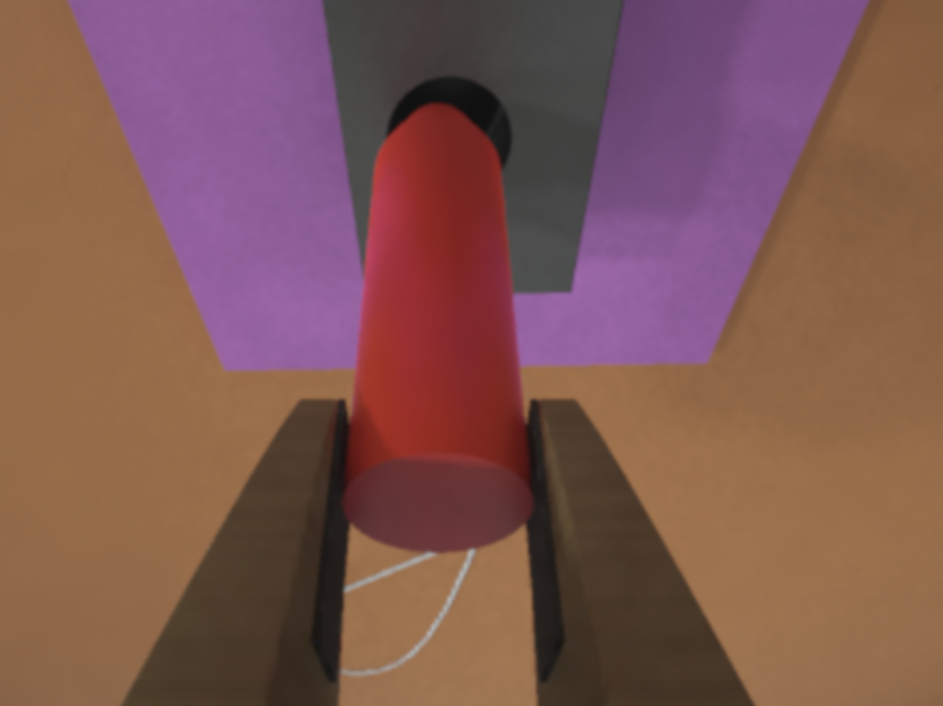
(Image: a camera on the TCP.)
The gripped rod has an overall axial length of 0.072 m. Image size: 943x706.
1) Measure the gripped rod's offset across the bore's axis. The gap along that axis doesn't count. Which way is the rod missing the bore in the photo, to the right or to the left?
It's missing it to the left.
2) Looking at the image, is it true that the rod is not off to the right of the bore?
Yes
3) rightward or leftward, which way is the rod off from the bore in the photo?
leftward
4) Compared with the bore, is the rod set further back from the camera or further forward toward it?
Further forward
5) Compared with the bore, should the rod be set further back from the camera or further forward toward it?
Further back
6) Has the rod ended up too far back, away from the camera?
No
